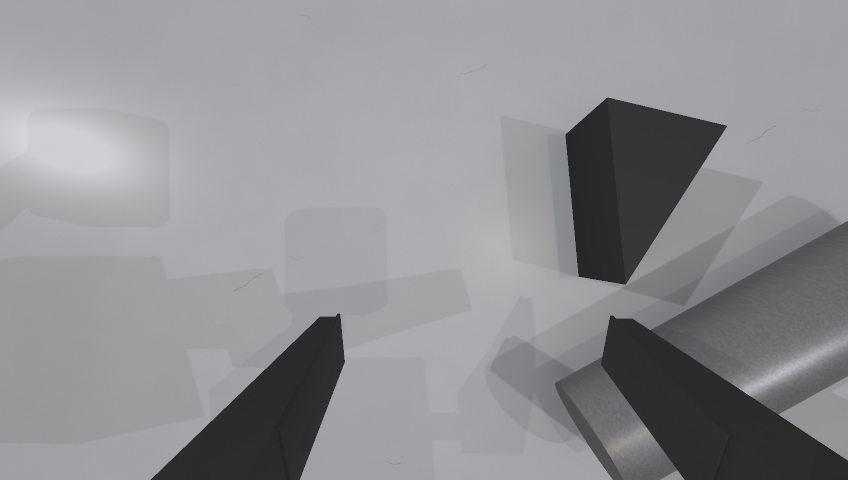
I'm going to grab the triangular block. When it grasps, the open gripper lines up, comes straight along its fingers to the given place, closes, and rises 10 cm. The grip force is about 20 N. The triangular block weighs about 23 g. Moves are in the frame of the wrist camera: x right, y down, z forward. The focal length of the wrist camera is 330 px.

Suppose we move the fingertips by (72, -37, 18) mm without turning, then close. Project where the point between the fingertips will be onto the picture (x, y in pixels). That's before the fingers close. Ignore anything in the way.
(703, 200)

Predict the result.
It's held firmly, and lifts cleanly.

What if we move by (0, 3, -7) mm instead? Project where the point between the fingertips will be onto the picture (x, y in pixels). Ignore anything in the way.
(477, 363)

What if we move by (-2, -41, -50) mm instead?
(524, 76)

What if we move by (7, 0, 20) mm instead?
(484, 320)
